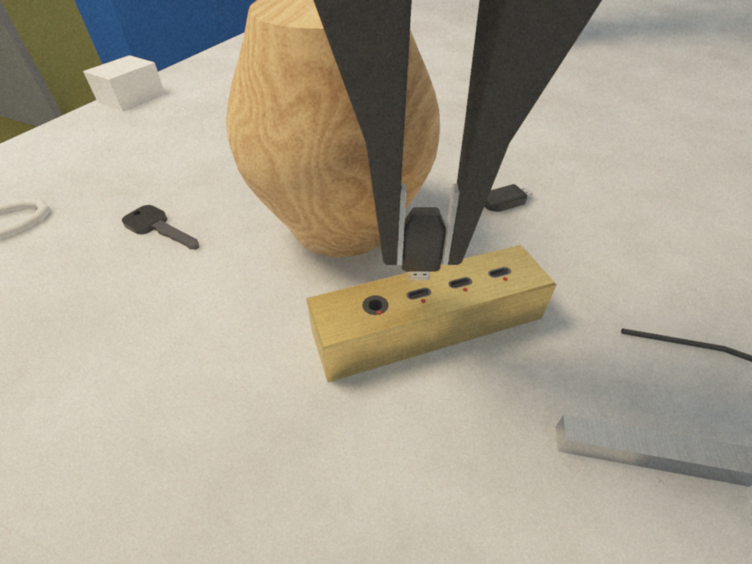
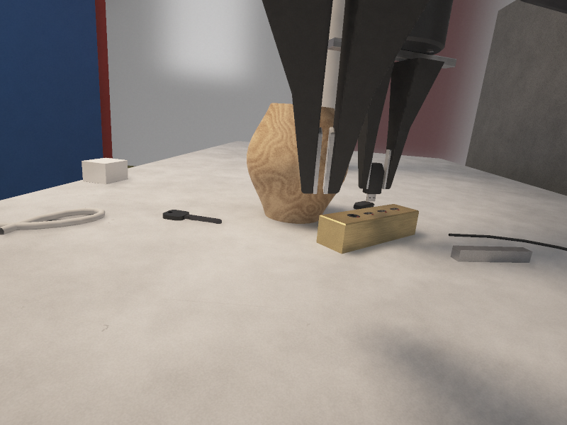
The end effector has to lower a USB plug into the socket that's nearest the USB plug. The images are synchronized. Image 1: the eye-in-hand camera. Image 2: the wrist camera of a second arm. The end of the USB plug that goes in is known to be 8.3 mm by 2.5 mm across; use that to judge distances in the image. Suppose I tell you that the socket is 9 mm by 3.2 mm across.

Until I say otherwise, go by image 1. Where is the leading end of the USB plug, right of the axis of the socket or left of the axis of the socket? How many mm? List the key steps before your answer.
Lower end at (419, 278), socket at (418, 293)
Gap along the axis ≈ 10.8 mm
Pushed straight in, it lands at (417, 297)
Its miss has a component of 1.3 px left
Scale that way ≈ 2.47 px/mm
Offset = 1.3 / 2.47 = 0.5 mm
Final answer: 0.5 mm left
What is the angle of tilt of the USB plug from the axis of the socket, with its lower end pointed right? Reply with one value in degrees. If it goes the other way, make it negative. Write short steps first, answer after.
Lower end at (419, 278)
30 mm back along its center line: (425, 215)
If it were straight, that would be at (425, 215)
The difference has a component of 0.0 px left
At about 3.0 px/mm, that's 0.0 / 3.0 = 0.0 mm
Its top leans asin(0.0 / 30) = 0° that way
Final answer: 0
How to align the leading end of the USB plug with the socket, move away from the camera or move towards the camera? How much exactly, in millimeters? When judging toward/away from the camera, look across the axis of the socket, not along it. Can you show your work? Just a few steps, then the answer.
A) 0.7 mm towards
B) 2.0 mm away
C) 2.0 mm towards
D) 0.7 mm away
Image 1: lower end at (419, 278), socket at (418, 293)
Image 2: lower end at (370, 201), socket at (368, 213)
Let g be the gap along the axis, d the offset away from image 1's camera, and s the offset to the right in image 1
s ≈ -0.5 mm
In image 1 it looks 5.9 mm out along the axis: 0.68 g + 0.73 d = 5.9
In image 2 it looks 10.0 mm out along the axis: 0.97 g + 0.21 d + 0.11 s = 10.0
Solving: g = 10.8 mm, d = -2.0 mm
Final answer: B
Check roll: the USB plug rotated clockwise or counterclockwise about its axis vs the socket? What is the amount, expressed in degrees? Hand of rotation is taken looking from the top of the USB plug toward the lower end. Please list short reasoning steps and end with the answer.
Across its lower end, its midline runs from (408, 278) to (429, 278)
Matched to the socket, that would run from (409, 280) to (428, 275)
So it's rolled about 19° clockwise
Final answer: 19° clockwise
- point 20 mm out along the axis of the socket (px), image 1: (422, 257)
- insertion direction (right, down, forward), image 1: [0.00, 0.69, 0.72]
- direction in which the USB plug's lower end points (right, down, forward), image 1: [0.00, 0.69, 0.72]
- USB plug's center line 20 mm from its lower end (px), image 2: (374, 177)
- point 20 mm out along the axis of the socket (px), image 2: (371, 189)
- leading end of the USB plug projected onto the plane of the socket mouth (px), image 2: (368, 213)
